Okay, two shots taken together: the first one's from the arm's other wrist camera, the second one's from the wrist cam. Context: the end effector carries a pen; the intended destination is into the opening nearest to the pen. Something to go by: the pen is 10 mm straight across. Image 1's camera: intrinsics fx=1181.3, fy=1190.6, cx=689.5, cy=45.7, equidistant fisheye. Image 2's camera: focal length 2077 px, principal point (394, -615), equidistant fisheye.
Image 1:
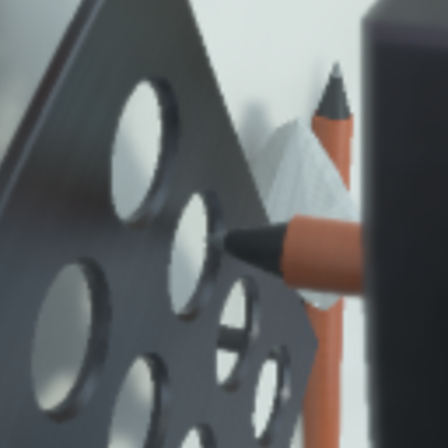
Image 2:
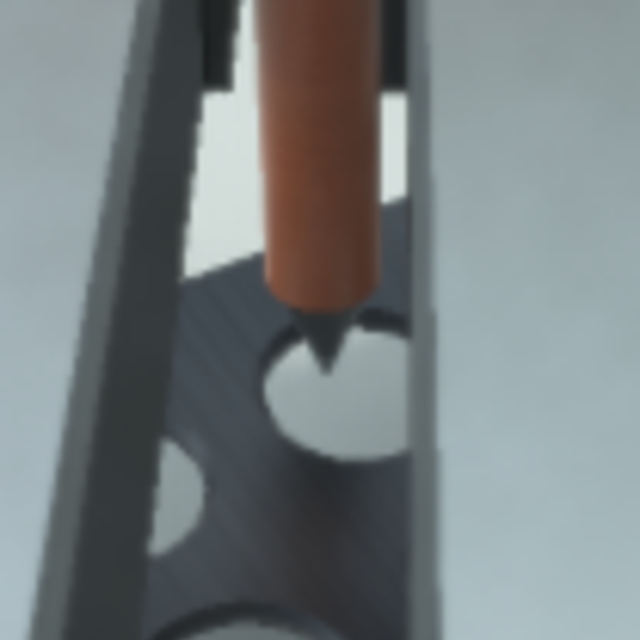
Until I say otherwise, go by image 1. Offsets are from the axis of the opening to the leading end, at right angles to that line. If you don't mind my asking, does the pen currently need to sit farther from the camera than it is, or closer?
farther
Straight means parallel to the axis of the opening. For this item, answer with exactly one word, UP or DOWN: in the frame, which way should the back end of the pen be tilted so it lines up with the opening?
DOWN
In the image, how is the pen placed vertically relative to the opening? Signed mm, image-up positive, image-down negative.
+2 mm
